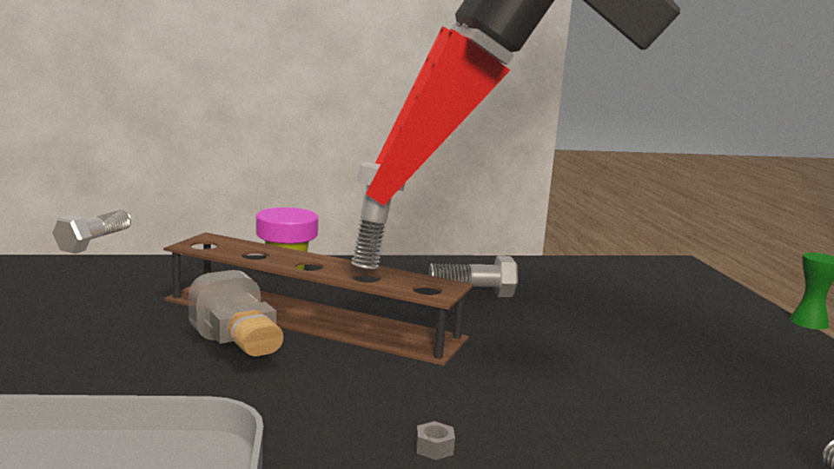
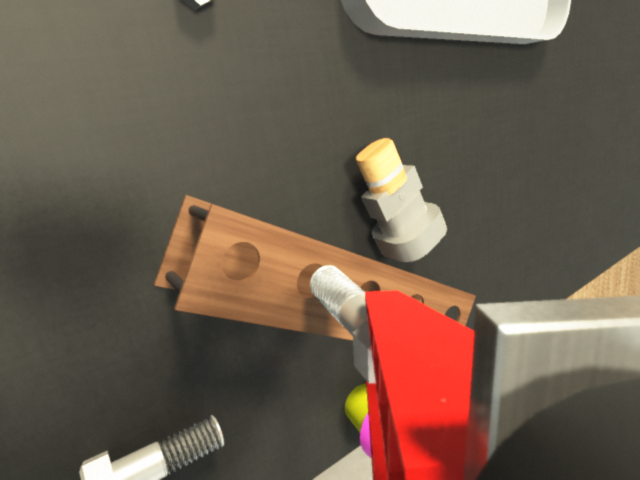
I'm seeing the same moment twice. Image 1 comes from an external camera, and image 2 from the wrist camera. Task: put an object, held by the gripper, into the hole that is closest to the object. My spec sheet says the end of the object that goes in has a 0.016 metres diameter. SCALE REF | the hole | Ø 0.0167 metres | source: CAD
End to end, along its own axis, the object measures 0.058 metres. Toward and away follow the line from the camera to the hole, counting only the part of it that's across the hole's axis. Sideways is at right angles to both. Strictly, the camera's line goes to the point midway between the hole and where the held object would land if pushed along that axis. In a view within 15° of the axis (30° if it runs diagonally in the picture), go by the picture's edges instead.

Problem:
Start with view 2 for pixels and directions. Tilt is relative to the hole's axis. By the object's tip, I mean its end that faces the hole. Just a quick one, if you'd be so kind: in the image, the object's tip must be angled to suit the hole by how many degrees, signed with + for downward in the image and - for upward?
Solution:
+11°

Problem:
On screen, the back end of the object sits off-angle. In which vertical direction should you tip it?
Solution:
Up

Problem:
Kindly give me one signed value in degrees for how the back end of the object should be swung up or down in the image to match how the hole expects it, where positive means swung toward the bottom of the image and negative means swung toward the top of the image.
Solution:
-11°

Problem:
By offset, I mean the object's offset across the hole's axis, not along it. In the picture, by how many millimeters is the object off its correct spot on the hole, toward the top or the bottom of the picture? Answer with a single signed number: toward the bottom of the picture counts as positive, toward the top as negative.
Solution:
-2.4 mm

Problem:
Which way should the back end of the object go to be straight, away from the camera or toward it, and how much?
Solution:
Away from the camera, 2 degrees.

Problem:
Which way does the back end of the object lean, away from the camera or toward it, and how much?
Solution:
Toward the camera, 2 degrees.
